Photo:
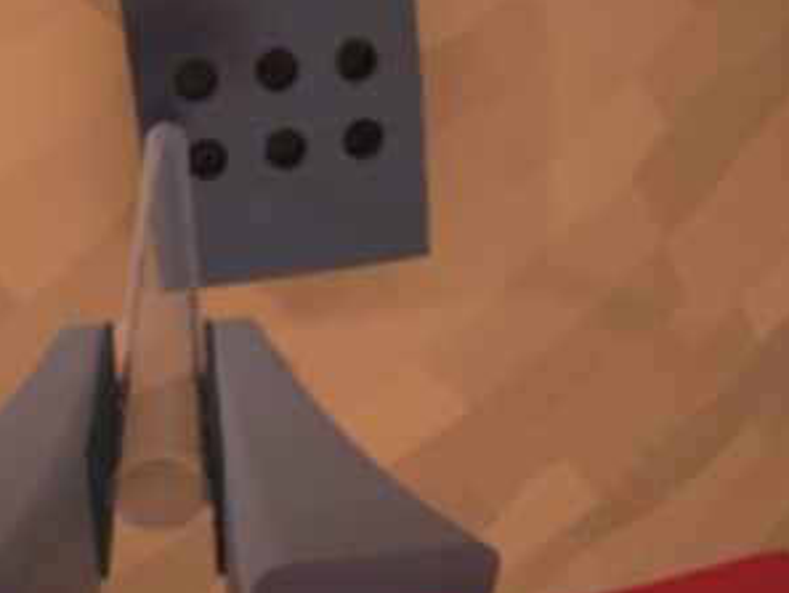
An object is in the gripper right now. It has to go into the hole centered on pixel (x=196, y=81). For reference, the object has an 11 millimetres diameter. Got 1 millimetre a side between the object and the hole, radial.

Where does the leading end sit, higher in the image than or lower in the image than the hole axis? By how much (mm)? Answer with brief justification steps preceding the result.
Leading end at (166, 142), hole at (196, 81)
Gap along the axis ≈ 13.2 mm
Pushed straight in, it lands at (166, 131)
Its miss has a component of 50.1 px toward the bottom of the picture
Scale that way ≈ 3.47 px/mm
Offset = 50.1 / 3.47 = 14.4 mm
Final answer: 14.4 mm lower
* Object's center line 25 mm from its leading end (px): (165, 167)
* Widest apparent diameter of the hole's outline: 46 px
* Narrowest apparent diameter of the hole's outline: 45 px
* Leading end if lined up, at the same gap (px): (198, 89)
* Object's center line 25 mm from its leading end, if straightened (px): (166, 168)
